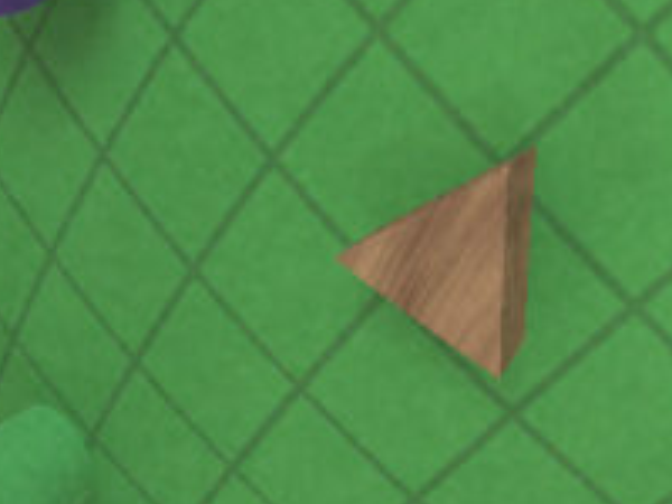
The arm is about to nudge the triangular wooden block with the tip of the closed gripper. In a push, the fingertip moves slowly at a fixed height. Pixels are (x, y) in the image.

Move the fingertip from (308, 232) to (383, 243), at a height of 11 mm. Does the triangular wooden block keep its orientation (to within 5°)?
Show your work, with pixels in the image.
In the image, it goes mostly right.
The center of mass is at (460, 254).
The push's line passes through the center of mass.
Pushing right, through the center of mass, slides it with almost no turn.
Answer: Yes
